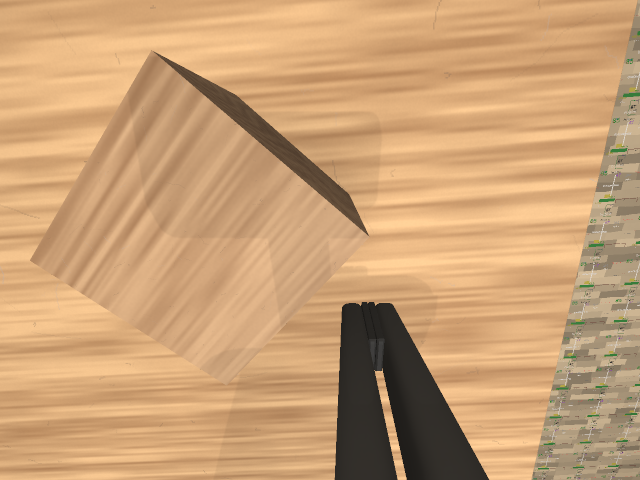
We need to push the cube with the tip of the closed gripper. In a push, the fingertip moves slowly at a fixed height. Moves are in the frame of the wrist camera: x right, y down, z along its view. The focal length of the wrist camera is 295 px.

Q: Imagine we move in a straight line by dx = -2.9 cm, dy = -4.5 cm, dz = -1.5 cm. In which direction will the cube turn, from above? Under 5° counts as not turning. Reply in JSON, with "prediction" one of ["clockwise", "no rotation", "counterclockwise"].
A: {"prediction": "counterclockwise"}

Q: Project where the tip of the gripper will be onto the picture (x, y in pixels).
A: (276, 177)

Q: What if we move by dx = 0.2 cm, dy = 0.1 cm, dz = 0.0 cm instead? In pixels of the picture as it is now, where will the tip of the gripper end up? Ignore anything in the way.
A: (372, 319)

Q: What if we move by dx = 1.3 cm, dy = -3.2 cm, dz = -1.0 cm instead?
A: (413, 222)
